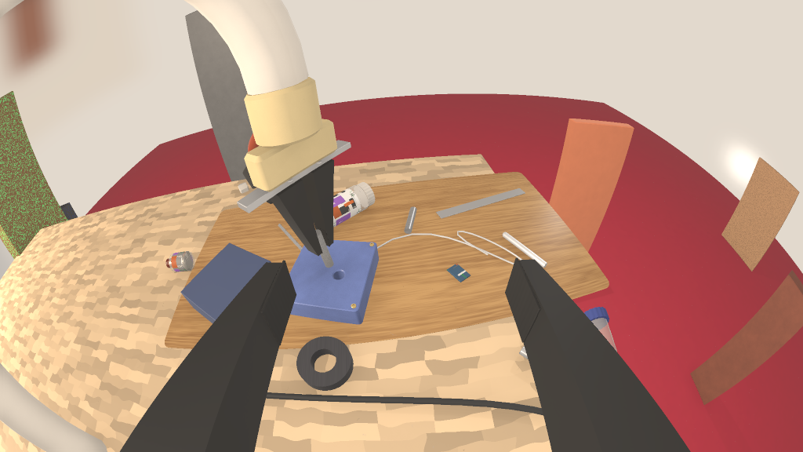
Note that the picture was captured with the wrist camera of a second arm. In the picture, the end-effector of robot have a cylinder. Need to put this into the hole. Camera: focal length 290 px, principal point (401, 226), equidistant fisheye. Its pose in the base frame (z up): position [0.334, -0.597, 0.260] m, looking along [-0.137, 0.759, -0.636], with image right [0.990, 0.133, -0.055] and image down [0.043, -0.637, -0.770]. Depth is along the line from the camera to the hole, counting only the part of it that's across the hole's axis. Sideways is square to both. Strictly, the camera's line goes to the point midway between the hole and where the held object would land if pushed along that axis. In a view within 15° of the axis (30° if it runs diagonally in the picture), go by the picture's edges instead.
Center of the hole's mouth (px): (338, 274)
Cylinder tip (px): (329, 264)
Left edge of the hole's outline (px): (333, 276)
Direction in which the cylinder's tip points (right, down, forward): [0.10, 0.73, 0.68]
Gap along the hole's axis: 2.9 mm
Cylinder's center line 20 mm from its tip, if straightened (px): (325, 251)
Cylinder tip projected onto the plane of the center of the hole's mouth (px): (330, 266)
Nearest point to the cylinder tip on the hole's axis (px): (338, 272)
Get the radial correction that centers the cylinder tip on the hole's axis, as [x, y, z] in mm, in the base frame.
[14.0, -11.3, 0.0]
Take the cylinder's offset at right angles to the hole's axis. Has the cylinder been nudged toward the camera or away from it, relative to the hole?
Away from it
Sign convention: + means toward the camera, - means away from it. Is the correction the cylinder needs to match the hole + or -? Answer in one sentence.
The correction is +.
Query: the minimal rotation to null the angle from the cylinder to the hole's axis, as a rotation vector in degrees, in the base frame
[-4, 2, 0]
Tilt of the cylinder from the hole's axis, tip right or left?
Right
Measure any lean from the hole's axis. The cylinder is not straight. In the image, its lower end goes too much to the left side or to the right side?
right
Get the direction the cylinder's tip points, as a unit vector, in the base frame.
[0.04, 0.07, -1.00]
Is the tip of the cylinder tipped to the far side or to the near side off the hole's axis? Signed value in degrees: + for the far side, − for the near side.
2
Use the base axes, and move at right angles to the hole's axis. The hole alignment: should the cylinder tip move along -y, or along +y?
-y
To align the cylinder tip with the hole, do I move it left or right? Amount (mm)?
6.4 mm right
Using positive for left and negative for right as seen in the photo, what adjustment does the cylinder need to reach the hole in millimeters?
-6.4 mm
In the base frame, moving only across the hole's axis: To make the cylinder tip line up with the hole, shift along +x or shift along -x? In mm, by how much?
14.0 mm +x
